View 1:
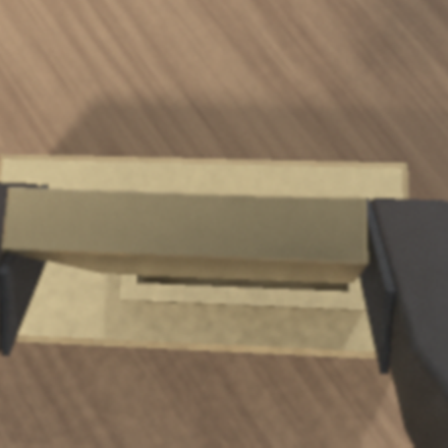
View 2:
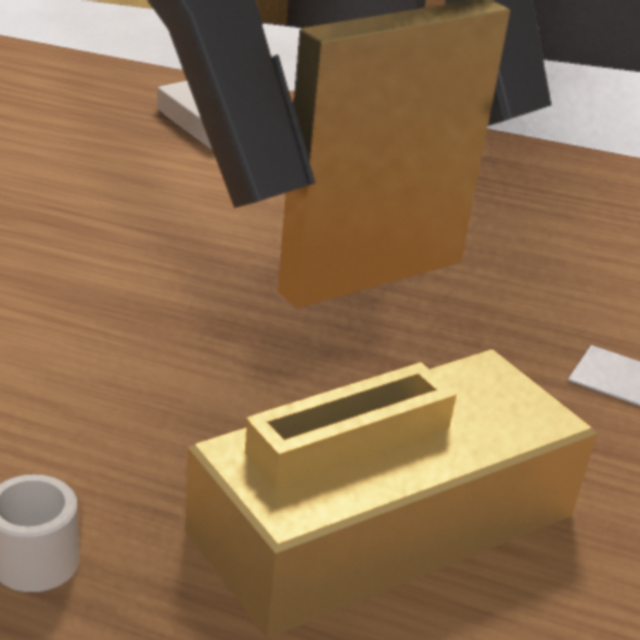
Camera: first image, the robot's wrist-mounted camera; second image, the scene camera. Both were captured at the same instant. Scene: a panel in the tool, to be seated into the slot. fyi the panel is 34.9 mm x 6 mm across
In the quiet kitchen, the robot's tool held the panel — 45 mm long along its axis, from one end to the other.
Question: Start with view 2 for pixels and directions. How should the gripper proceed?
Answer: It's lined up and straight, so slide it straight in.
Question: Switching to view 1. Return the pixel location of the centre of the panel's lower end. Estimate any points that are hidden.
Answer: (226, 255)
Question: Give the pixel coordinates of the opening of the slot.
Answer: (241, 267)
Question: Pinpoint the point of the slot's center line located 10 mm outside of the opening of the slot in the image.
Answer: (236, 263)
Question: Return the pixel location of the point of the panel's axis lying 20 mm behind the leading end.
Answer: (210, 244)
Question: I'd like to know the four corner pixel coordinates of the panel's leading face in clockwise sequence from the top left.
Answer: (105, 229), (353, 237), (353, 283), (101, 273)
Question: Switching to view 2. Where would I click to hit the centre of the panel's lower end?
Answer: (371, 277)
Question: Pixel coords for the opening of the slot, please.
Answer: (353, 405)
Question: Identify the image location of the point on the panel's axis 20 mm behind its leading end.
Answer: (386, 172)
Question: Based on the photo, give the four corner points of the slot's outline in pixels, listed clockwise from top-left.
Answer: (265, 421), (418, 372), (438, 390), (283, 440)
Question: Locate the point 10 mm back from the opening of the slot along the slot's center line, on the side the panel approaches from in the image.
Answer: (359, 362)
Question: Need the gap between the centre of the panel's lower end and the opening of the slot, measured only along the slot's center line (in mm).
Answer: 28.2
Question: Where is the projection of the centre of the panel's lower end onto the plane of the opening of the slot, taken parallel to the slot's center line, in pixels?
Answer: (353, 405)
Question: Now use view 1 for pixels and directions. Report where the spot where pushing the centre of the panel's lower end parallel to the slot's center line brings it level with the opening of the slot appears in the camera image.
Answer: (242, 267)
